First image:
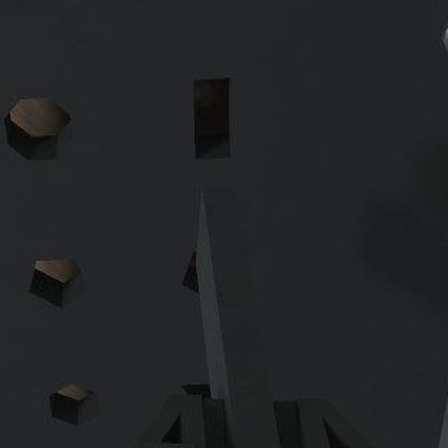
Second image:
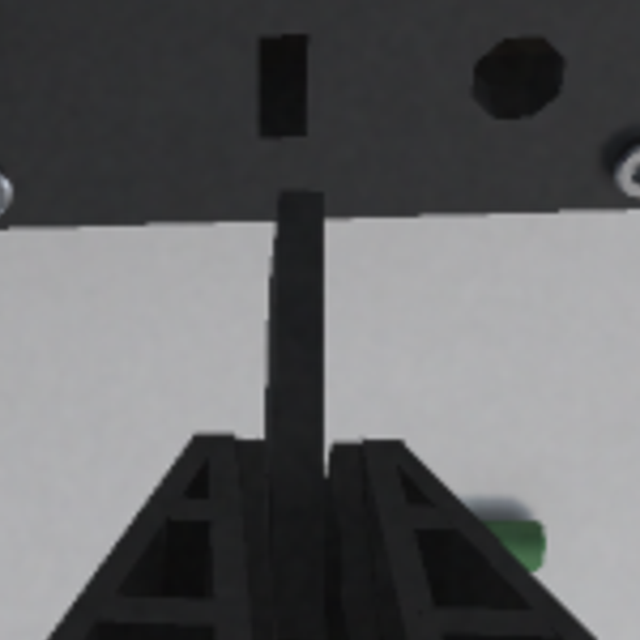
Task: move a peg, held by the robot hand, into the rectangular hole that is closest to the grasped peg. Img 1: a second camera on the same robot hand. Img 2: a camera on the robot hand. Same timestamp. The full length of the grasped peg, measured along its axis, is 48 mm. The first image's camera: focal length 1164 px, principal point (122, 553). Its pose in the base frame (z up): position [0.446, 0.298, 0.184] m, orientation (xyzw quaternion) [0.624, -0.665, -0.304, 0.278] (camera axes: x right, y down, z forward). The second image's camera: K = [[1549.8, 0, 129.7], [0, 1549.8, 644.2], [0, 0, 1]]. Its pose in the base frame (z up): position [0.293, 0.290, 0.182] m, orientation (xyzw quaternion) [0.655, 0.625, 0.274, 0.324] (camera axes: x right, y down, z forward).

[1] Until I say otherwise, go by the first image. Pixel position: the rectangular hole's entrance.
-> (212, 119)
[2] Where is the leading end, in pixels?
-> (215, 226)
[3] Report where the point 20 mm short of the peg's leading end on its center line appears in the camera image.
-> (230, 334)
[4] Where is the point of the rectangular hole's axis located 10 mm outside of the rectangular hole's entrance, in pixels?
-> (216, 162)
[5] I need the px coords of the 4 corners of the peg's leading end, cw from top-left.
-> (201, 186), (236, 186), (228, 263), (195, 263)
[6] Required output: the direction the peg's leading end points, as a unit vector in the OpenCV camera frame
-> [-0.02, -0.73, 0.68]
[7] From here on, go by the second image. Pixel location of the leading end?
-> (295, 238)
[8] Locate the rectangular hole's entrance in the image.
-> (282, 87)
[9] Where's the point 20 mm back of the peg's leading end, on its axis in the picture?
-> (293, 399)
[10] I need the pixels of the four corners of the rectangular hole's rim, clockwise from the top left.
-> (258, 36), (308, 34), (306, 136), (258, 138)
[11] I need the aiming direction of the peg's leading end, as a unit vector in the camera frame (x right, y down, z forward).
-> [0.08, -0.78, 0.62]
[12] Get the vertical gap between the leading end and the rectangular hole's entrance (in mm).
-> 24
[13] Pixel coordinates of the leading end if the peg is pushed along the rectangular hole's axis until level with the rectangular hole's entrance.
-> (290, 88)
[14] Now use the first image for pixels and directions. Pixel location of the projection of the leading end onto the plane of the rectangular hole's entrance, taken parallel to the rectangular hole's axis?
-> (207, 119)
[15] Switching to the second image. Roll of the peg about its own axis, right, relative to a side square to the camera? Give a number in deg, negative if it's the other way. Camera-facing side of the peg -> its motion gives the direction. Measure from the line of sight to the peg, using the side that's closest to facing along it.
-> 5.1
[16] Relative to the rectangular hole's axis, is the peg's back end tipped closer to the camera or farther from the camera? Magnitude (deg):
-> 1.2° farther
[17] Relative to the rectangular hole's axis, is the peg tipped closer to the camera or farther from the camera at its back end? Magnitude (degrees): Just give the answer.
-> 1.2° farther
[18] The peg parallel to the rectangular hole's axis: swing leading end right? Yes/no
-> no
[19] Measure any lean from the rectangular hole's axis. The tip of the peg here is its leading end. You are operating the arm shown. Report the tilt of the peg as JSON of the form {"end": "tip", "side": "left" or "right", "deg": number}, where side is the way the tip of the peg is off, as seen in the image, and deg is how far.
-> {"end": "tip", "side": "right", "deg": 1.9}
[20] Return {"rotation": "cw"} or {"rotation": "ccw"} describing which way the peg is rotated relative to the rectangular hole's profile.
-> {"rotation": "cw"}
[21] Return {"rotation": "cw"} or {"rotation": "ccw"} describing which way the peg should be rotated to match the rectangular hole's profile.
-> {"rotation": "ccw"}
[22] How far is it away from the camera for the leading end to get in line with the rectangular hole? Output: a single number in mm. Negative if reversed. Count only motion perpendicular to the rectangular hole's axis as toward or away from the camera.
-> 0
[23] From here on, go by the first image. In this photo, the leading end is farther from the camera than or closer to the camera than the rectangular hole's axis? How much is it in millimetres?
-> 0 mm
